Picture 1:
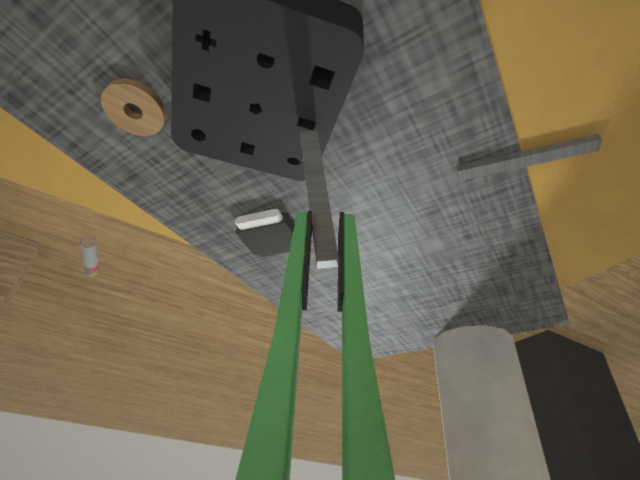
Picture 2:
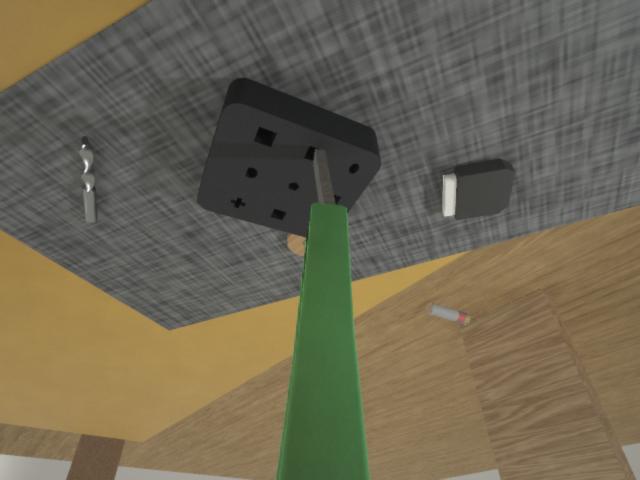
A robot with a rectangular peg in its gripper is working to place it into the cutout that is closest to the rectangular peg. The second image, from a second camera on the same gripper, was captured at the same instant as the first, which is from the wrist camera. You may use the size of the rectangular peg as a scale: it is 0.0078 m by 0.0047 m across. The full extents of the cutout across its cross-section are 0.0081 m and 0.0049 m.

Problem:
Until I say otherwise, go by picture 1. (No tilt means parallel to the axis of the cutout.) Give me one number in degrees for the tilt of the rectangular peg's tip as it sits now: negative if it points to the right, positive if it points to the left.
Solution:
+10°

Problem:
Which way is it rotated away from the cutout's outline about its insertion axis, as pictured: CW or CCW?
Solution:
CCW

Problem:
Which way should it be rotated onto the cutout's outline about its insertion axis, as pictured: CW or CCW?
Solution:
CW

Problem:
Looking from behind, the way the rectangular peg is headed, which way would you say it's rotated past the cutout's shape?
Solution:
Counterclockwise.

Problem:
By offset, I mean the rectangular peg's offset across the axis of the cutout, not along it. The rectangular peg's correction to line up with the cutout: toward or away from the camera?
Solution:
Toward

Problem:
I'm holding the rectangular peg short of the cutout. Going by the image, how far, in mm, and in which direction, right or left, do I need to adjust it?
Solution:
1.7 mm, left
